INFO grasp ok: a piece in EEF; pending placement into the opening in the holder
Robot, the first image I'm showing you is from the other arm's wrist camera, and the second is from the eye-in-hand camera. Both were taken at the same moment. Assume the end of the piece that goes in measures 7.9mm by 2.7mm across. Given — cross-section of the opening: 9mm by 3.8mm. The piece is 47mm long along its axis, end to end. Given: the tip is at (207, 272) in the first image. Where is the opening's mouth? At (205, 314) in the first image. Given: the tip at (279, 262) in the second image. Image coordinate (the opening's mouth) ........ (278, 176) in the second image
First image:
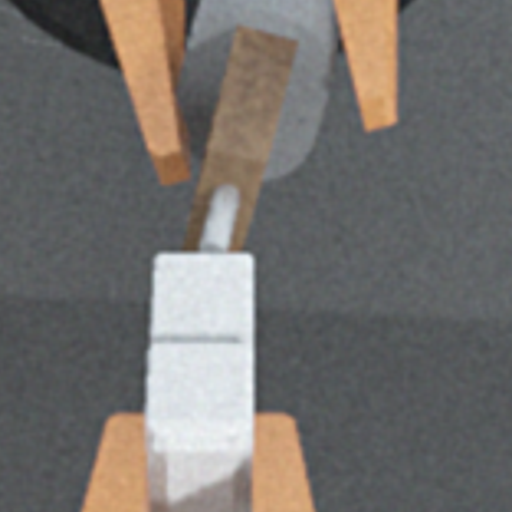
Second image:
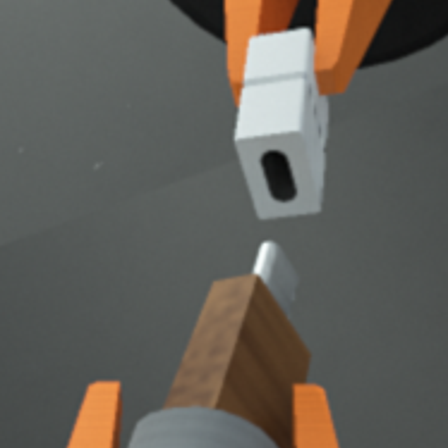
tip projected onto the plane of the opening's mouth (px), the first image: (205, 349)
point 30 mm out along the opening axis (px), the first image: (209, 137)
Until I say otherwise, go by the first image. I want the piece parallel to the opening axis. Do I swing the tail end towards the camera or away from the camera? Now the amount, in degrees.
0°
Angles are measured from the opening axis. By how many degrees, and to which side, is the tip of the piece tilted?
8° to the left
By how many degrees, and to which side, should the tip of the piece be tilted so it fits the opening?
8° to the right
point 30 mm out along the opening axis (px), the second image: (260, 344)
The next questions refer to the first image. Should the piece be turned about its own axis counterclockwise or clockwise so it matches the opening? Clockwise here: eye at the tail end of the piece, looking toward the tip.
clockwise
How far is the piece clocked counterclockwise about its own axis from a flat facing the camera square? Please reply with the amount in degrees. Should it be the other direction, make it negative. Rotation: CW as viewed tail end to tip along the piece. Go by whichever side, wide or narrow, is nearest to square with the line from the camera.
1
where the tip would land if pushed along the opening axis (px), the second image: (286, 200)
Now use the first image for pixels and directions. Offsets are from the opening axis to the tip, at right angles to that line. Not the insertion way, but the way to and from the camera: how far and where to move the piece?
4.2 mm closer to the camera
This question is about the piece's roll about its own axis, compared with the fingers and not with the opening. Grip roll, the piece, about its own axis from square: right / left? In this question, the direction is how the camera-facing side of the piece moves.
right
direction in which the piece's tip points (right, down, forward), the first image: [-0.14, 0.70, -0.70]
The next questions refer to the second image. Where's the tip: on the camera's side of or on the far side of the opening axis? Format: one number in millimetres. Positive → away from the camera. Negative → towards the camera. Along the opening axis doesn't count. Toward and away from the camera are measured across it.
4.0
